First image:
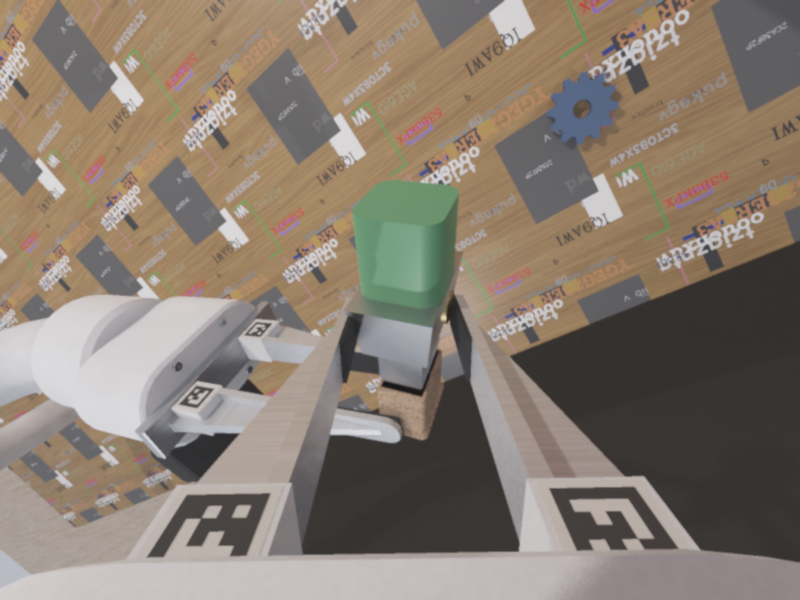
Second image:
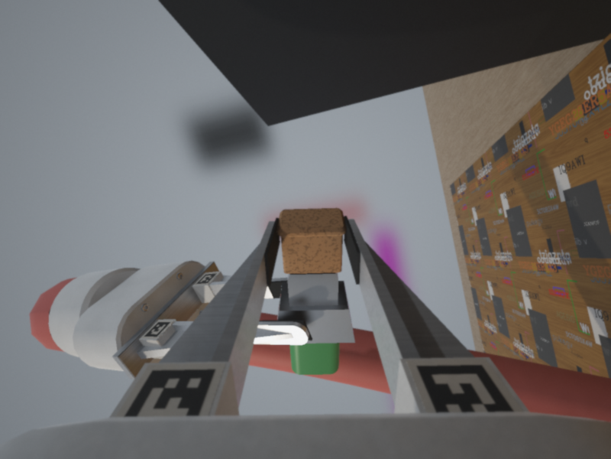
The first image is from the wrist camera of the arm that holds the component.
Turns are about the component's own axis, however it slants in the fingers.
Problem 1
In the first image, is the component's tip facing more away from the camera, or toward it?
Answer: Away
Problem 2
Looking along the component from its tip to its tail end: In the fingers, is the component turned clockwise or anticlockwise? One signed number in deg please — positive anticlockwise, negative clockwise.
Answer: 19
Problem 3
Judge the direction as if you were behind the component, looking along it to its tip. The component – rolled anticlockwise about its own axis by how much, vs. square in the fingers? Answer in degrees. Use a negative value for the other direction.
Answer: -19
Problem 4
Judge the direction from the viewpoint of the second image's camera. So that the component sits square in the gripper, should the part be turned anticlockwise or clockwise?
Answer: Clockwise
